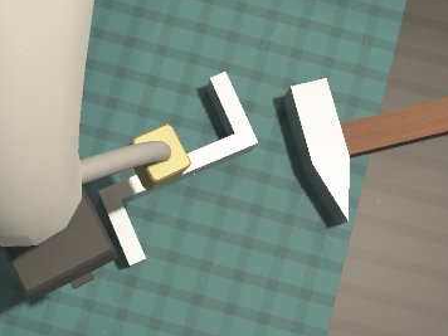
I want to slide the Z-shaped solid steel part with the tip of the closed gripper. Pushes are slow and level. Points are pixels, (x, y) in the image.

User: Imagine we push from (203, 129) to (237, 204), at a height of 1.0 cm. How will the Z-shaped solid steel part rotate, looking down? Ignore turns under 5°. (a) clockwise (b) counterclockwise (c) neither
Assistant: a
